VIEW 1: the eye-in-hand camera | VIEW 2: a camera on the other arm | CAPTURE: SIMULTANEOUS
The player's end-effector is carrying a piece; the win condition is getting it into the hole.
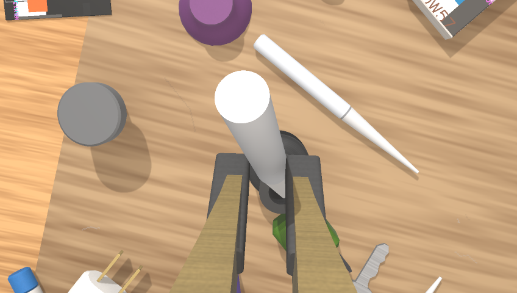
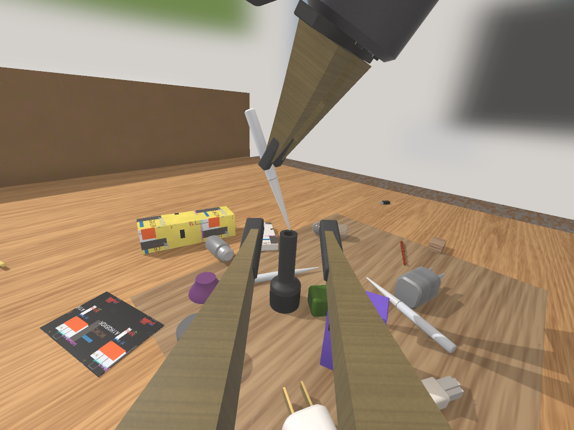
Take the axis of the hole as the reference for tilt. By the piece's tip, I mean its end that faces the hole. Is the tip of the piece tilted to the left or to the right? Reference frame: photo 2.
The tip is tilted to the right.
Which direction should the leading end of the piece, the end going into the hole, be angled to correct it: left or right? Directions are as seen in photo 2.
left
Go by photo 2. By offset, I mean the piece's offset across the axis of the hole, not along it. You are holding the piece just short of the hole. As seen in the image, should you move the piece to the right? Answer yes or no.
No
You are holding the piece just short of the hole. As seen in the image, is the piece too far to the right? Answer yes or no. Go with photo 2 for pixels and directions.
Yes
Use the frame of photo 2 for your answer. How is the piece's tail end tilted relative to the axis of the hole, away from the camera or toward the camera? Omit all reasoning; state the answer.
Away
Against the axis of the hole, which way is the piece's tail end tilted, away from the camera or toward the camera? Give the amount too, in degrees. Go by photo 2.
Away, 5.7°
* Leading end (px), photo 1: [283, 195]
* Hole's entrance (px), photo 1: [281, 192]
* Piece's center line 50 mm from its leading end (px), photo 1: [271, 167]
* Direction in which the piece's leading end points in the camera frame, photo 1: [0.11, 0.24, 0.96]
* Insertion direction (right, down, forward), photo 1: [0.02, -0.12, 0.99]
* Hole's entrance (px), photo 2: [288, 233]
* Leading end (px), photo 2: [289, 229]
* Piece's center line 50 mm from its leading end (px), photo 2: [271, 176]
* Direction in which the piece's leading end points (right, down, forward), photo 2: [0.31, 0.91, 0.27]
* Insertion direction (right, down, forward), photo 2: [-0.05, 0.92, 0.39]
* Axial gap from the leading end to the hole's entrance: 0.35 cm
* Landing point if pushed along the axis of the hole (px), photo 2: [289, 233]
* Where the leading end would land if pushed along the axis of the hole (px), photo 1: [283, 193]
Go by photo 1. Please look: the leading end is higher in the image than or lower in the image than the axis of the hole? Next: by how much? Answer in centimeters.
Lower, 0.05 cm
